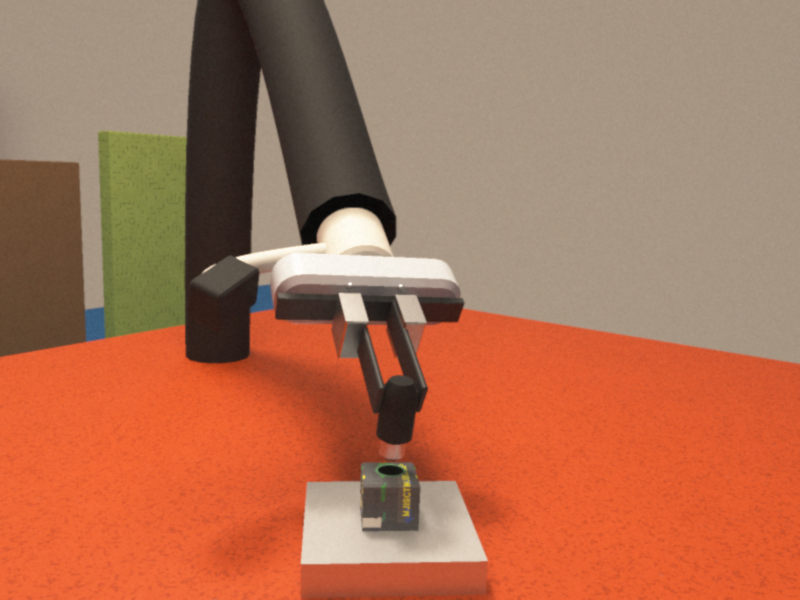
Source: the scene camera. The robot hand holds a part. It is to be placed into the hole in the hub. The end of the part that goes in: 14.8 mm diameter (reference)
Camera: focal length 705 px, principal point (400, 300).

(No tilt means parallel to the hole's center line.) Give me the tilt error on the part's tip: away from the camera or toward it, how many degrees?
Away from the camera, 8°

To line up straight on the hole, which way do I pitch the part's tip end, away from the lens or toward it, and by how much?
Toward the lens, 8°

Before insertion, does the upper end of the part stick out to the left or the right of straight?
right
